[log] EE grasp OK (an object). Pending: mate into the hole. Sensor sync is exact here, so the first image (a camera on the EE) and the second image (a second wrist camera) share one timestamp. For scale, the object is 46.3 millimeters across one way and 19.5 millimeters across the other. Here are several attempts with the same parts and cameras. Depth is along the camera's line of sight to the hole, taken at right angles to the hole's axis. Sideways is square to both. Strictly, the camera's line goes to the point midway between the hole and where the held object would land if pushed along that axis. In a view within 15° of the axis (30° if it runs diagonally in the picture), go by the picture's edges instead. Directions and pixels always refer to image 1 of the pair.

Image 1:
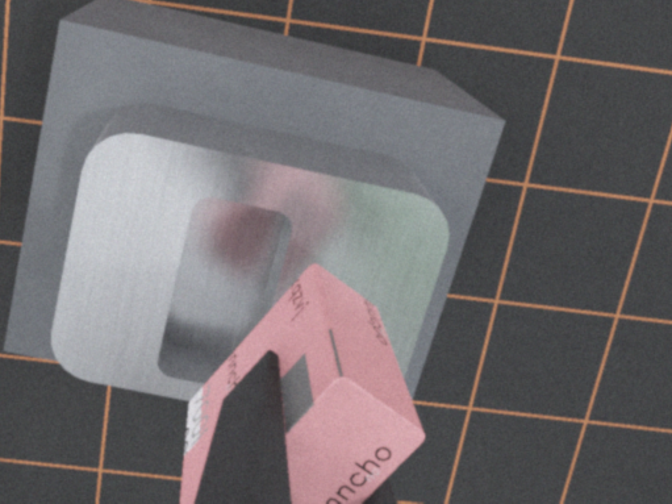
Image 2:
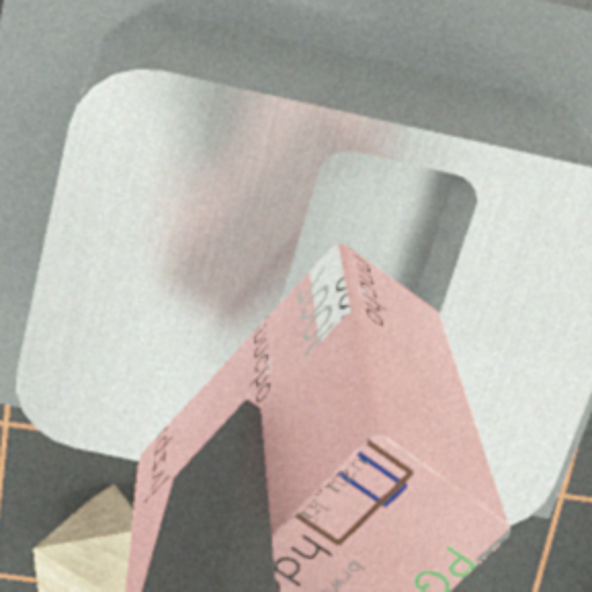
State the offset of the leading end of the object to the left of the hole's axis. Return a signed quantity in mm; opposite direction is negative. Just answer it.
-13.5

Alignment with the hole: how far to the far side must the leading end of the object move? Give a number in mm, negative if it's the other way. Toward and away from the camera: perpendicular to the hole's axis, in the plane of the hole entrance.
-2.1

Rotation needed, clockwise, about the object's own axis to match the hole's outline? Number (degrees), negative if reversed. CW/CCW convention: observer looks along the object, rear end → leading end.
-25.1
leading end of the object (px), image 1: (281, 358)
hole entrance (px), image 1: (223, 297)

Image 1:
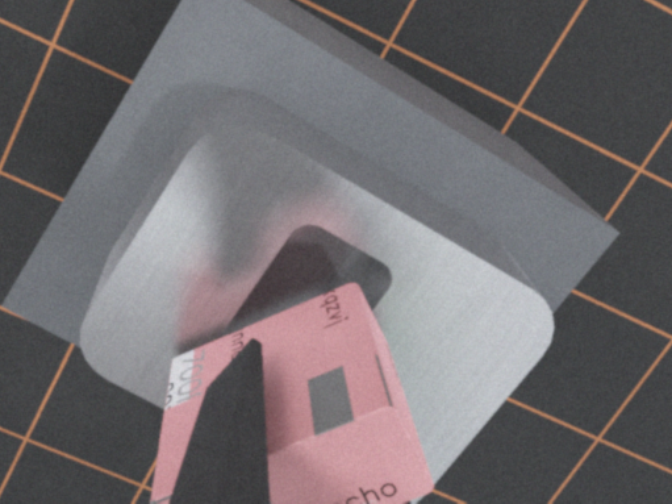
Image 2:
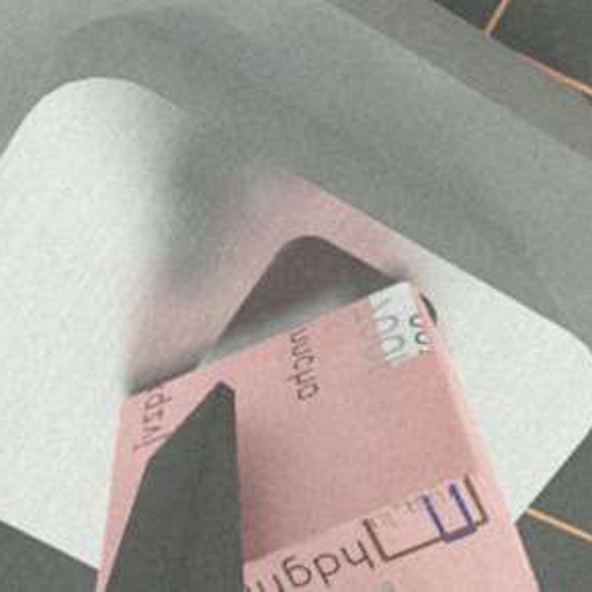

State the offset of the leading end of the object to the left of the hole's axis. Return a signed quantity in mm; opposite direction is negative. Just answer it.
2.3

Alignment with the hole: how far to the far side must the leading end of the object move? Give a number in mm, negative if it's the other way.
-3.2

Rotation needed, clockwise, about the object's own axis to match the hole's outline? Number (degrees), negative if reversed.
-32.3
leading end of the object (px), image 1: (279, 354)
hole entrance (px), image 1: (287, 334)

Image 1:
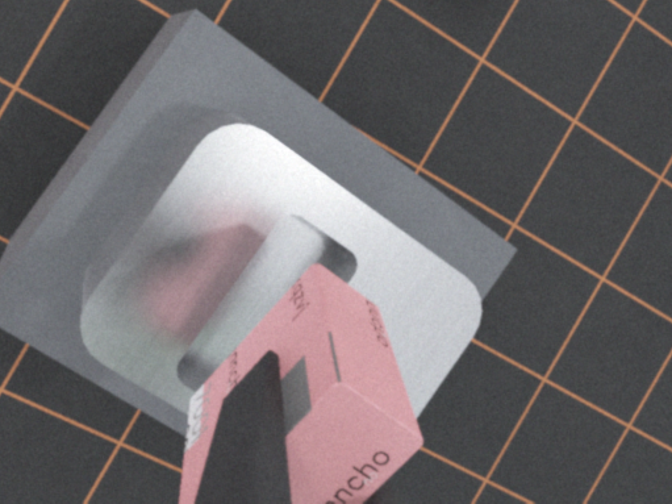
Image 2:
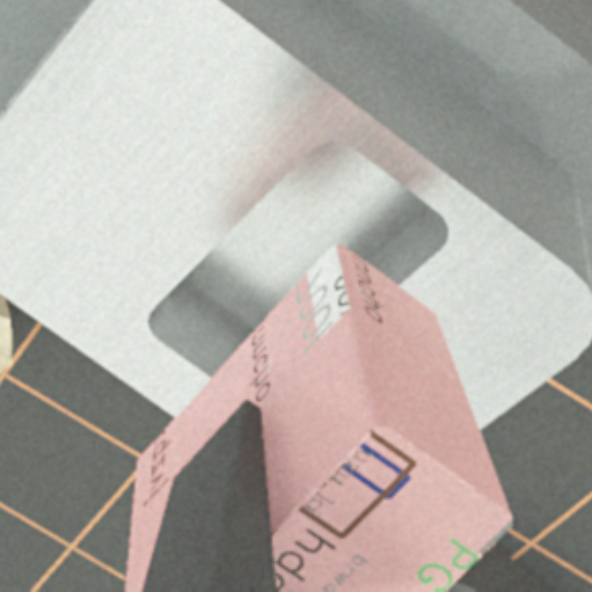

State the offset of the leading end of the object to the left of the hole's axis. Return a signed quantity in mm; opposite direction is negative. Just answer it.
1.7

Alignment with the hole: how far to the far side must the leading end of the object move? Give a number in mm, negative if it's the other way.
1.6

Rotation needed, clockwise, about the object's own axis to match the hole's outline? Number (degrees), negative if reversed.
-1.1
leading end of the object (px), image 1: (282, 356)
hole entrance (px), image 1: (268, 317)

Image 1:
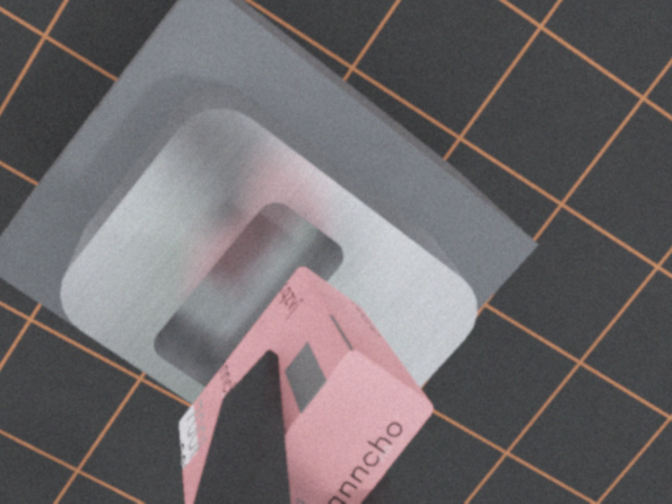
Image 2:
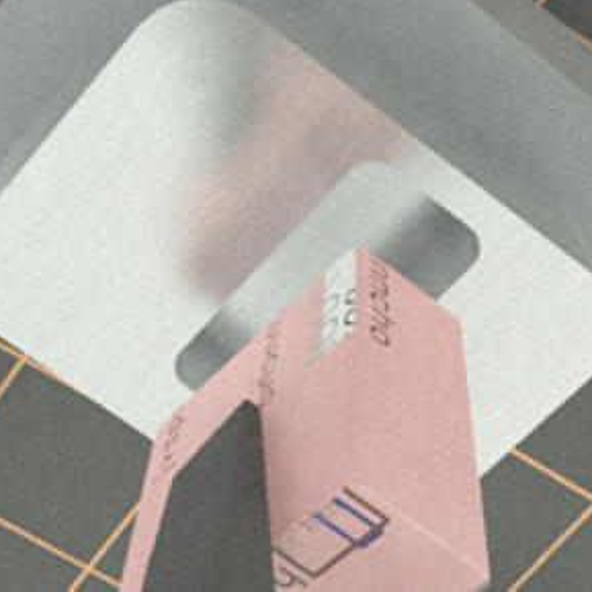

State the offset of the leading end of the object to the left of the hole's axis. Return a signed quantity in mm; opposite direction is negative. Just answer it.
-3.8

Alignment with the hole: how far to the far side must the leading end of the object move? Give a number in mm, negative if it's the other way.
-4.4

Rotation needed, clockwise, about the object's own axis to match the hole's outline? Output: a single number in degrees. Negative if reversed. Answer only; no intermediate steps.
0.0
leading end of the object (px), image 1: (272, 367)
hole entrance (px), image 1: (247, 301)
